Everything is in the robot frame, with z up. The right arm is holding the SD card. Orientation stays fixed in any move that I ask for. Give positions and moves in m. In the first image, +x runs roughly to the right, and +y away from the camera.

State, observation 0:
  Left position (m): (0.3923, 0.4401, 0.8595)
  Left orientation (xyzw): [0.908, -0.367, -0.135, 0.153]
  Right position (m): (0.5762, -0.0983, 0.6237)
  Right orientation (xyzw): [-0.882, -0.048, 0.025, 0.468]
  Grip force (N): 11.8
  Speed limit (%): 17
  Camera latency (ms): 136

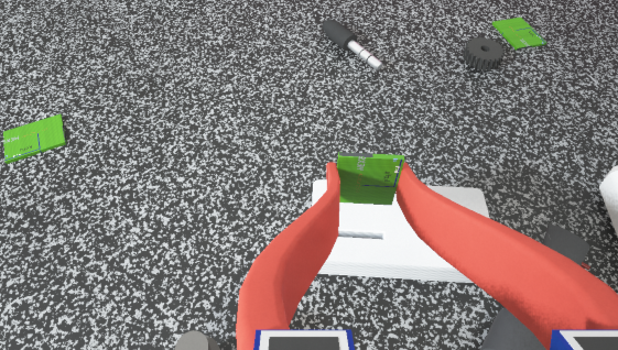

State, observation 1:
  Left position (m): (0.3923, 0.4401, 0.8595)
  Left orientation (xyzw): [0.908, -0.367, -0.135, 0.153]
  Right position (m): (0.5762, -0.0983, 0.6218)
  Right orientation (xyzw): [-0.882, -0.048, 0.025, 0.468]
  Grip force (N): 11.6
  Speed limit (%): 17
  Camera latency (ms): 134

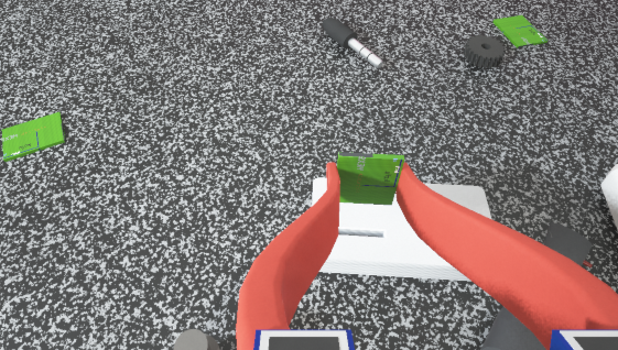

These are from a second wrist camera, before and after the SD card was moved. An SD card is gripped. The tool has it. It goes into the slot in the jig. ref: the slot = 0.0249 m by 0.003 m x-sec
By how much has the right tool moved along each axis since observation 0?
(0.0000, 0.0000, -0.0019)
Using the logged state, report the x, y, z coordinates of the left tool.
(0.3923, 0.4401, 0.8595)
